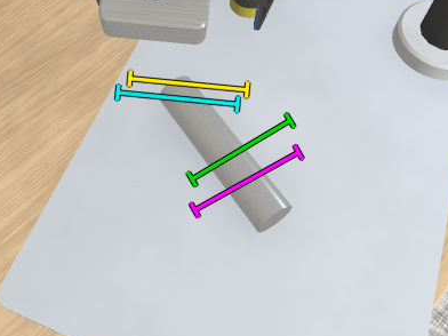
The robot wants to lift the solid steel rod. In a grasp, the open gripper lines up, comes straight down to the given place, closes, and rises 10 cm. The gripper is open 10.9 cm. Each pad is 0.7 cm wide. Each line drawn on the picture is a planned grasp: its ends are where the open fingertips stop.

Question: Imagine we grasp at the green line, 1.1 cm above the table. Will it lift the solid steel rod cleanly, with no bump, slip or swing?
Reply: Yes.
